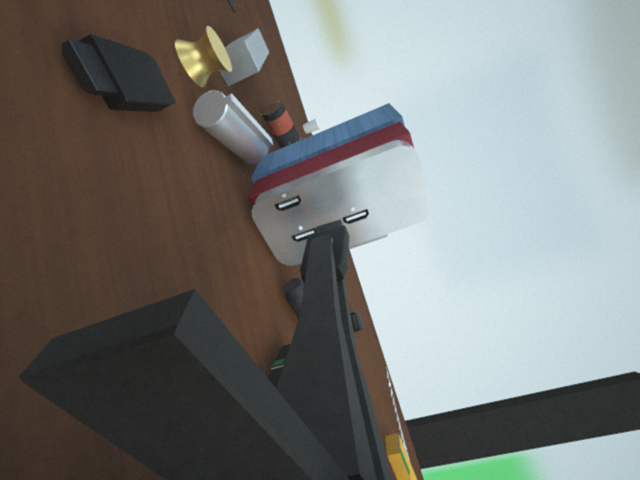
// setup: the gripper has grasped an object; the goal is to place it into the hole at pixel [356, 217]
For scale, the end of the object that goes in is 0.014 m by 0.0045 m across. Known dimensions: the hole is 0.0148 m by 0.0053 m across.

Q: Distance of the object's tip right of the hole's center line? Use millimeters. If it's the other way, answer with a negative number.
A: -14.7
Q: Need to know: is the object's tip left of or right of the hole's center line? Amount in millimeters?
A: 14.7 mm left
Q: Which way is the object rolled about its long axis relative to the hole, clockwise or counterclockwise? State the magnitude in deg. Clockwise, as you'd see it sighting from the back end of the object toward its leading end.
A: 0.0°
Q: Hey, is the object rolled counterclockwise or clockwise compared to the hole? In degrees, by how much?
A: 0.0°
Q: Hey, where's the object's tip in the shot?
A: (329, 226)
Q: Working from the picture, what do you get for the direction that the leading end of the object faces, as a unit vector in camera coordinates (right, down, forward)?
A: [0.10, -0.57, 0.82]
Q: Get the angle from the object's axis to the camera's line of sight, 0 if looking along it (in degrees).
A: 32.7
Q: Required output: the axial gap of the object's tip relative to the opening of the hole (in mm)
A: 9.3
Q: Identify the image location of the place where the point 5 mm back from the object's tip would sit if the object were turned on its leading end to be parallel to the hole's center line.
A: (330, 231)
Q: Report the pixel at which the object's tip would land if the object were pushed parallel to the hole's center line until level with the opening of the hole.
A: (329, 217)
